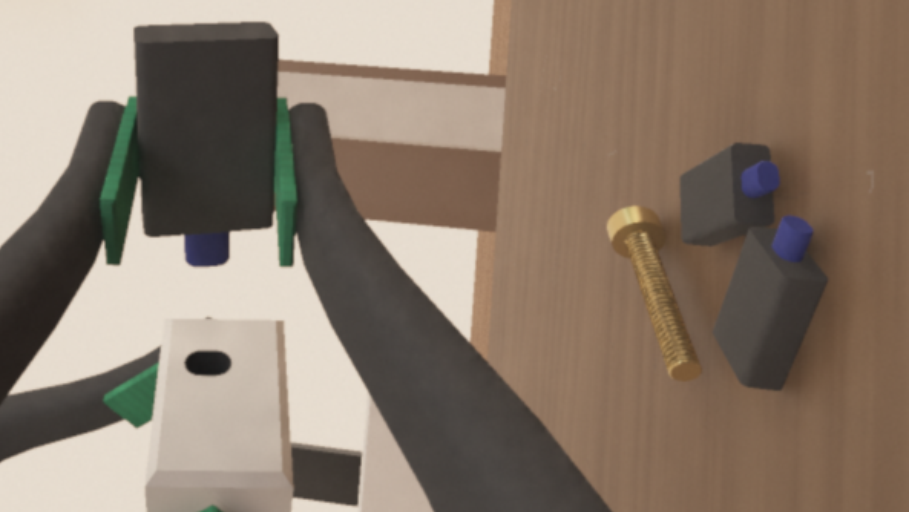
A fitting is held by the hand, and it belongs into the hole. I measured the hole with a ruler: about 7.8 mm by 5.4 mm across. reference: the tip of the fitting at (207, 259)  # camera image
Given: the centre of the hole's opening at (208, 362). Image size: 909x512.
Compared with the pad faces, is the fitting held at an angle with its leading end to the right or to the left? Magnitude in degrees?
0°

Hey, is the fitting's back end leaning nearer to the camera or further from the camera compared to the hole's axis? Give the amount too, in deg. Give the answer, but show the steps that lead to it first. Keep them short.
If it were straight, the fitting would be seen about 50° from end-on
It's seen about 58° from end-on
Its back end leans 58 - 50 = 8° further from the camera, so its leading end points nearer to the camera
Answer: Further, 8°

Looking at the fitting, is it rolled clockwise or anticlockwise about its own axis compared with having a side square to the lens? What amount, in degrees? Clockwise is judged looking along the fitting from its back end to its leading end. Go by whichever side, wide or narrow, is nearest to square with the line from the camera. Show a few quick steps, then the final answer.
Across its leading end, its midline runs from (184, 261) to (229, 257)
Square to the camera, that would run from (184, 259) to (229, 259)
So it's rolled about 7° anticlockwise
Answer: Anticlockwise, 7°

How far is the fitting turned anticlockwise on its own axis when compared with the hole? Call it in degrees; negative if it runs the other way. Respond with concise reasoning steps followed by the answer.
Across its leading end, its midline runs from (184, 261) to (229, 257)
Matched to the hole, that would run from (184, 259) to (229, 259)
So it's rolled about 10° anticlockwise
Answer: +10

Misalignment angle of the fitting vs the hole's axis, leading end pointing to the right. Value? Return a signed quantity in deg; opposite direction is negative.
0

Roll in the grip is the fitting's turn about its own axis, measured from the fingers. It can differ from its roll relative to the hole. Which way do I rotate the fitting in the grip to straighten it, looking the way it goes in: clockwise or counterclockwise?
clockwise

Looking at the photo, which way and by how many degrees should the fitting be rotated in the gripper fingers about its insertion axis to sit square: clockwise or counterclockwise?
clockwise, 10°

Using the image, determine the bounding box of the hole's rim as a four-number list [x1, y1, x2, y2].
[185, 350, 230, 375]

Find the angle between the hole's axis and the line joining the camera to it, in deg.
43°

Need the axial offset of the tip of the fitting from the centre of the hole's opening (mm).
22.5 mm

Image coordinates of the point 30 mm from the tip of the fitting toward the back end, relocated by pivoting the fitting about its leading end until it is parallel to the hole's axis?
(205, 85)

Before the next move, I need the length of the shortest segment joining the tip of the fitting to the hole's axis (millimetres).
0.0 mm
